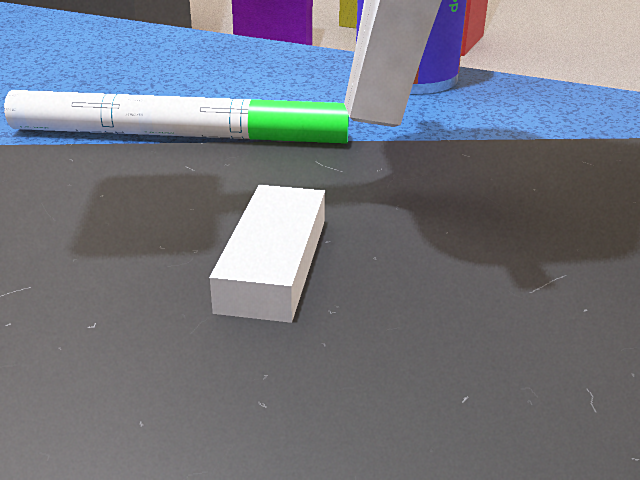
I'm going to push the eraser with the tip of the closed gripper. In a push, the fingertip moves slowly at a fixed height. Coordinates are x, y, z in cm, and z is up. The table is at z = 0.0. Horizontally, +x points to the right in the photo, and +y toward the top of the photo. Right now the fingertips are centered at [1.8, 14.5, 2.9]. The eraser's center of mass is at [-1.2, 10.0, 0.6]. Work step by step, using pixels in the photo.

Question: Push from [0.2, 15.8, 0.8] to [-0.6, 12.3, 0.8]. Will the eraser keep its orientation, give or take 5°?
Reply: Center of mass: [273, 246]
Path: [322, 159] to [295, 205]
The line of the push goes through the center of mass.
That leaves almost no lever to turn it.
Answer: Yes
